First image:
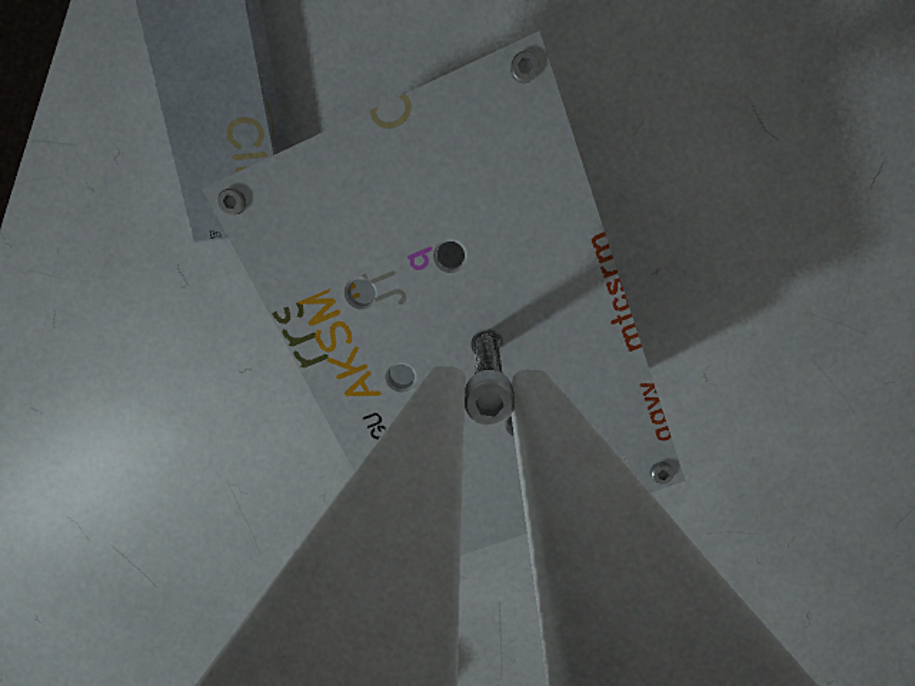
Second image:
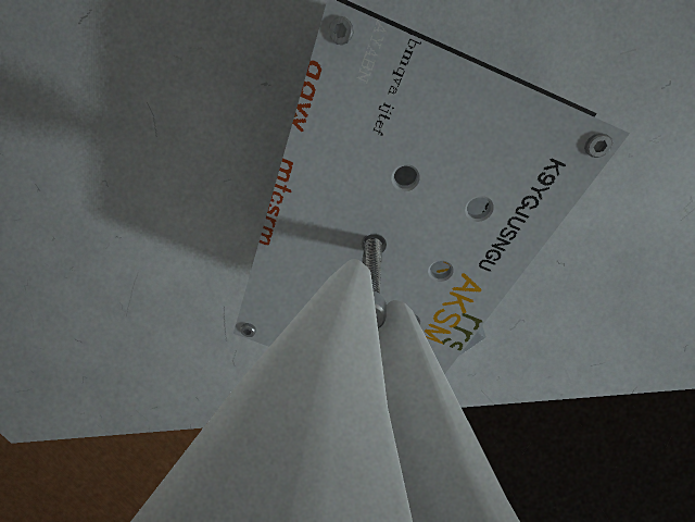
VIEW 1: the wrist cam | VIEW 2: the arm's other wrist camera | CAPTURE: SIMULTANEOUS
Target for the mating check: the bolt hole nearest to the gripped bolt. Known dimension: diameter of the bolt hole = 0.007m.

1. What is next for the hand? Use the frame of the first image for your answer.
It's lined up and straight, so guide it straight in.
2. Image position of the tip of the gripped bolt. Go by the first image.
(487, 343)
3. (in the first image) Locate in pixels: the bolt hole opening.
(487, 344)
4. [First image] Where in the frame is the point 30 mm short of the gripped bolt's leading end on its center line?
(489, 389)
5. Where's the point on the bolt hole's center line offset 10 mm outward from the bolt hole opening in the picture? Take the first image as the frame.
(488, 356)
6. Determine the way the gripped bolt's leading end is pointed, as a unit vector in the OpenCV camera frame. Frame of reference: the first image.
[0.04, -0.28, 0.96]
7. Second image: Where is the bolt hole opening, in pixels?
(373, 244)
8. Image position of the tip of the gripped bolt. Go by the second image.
(373, 245)
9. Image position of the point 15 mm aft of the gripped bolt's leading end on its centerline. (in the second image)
(371, 269)
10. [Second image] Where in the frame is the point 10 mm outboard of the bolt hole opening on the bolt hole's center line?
(371, 259)
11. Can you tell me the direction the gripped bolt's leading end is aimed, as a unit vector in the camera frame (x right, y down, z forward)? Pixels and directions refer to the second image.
[0.10, -0.50, 0.86]
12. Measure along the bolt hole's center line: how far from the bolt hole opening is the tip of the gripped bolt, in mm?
0.2 mm
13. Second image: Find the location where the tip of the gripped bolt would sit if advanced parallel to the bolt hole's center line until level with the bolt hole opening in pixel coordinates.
(373, 244)
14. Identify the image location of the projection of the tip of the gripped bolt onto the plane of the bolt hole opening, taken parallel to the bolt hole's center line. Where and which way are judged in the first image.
(487, 343)
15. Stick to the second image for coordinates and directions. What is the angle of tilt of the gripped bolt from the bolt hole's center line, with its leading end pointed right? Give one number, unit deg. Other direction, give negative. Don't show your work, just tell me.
-1
